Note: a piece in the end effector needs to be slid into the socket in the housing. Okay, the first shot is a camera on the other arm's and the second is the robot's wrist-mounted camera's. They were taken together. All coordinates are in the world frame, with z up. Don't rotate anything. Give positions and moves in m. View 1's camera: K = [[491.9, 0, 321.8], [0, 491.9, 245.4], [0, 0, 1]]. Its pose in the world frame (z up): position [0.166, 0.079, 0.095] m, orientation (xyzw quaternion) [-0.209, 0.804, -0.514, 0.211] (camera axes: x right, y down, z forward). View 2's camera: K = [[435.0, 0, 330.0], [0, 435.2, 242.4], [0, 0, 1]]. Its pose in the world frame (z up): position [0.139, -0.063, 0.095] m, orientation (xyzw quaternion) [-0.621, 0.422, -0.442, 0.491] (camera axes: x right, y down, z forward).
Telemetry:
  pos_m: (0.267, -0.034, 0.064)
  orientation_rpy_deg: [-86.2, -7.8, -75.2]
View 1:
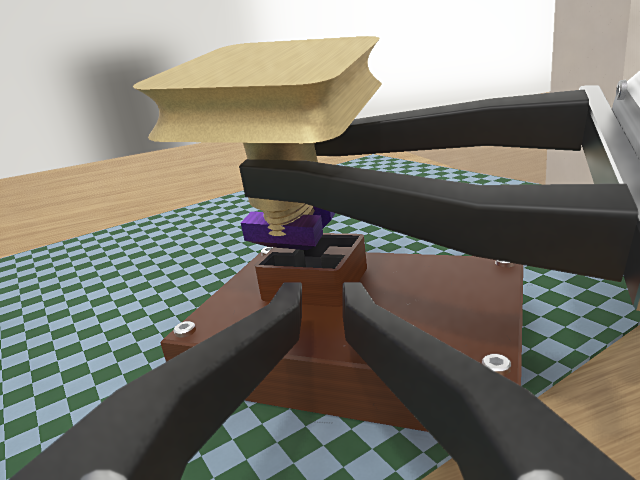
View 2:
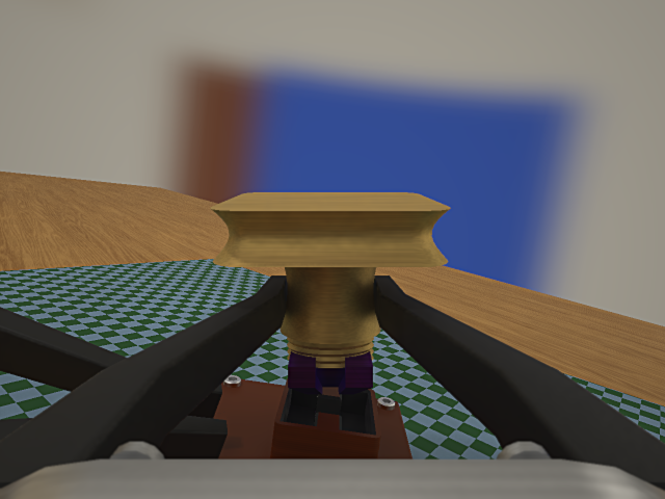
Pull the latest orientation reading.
[-86.2, -7.8, -75.2]

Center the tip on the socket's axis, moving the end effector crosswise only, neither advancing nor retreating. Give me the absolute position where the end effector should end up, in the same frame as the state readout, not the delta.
(0.262, -0.036, 0.064)

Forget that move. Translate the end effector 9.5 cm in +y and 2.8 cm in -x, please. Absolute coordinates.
(0.239, 0.061, 0.064)
